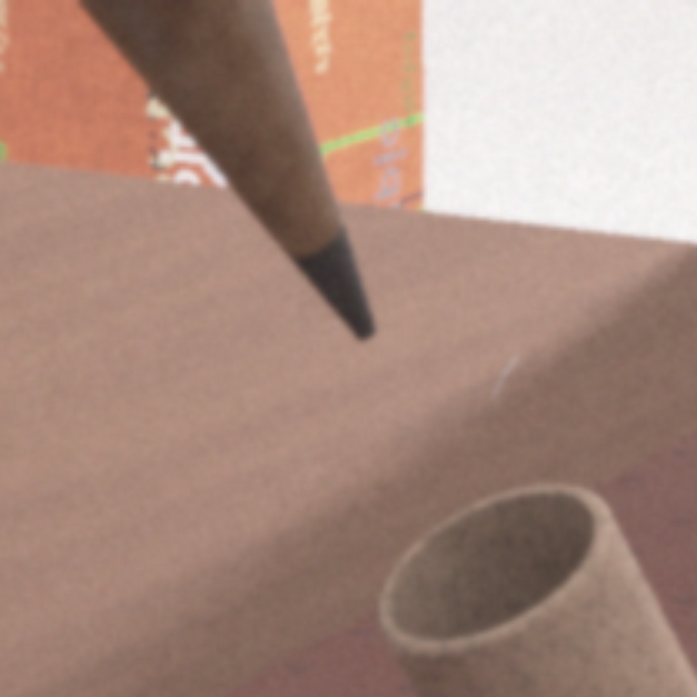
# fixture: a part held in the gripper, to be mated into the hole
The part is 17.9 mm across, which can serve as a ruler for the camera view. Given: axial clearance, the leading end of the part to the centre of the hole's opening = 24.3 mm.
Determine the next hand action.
It's lined up and straight, so push it straight in.
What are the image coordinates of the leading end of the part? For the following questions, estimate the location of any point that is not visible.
(367, 334)
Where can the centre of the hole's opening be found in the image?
(490, 565)
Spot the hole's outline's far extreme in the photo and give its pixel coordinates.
(463, 515)
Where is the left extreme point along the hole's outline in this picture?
(391, 619)
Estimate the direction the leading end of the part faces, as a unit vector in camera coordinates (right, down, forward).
[0.47, 0.72, 0.51]
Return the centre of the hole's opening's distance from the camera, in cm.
30.1 cm
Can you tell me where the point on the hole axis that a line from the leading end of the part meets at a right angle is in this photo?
(365, 335)
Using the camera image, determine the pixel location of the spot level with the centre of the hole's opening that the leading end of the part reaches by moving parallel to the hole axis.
(492, 563)
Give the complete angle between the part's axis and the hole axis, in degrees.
0°
